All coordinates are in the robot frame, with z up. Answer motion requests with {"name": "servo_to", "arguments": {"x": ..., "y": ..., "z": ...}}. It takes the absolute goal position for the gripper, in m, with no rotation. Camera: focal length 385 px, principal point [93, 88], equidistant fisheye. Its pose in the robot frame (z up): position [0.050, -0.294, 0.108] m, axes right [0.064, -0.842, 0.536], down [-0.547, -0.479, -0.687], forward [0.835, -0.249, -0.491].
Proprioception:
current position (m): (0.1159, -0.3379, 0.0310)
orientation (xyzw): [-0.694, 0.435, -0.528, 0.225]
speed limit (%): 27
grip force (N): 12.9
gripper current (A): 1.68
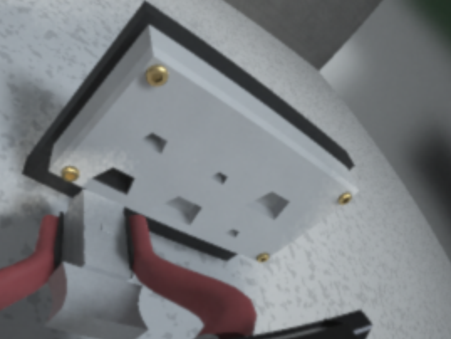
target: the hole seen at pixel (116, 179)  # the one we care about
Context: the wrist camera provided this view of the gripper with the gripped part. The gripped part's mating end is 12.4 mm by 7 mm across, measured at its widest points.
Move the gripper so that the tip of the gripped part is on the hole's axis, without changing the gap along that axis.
{"name": "servo_to", "arguments": {"x": 0.1159, "y": -0.3450, "z": 0.0333}}
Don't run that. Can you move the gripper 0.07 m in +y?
{"name": "servo_to", "arguments": {"x": 0.1159, "y": -0.2679, "z": 0.0310}}
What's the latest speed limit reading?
27%
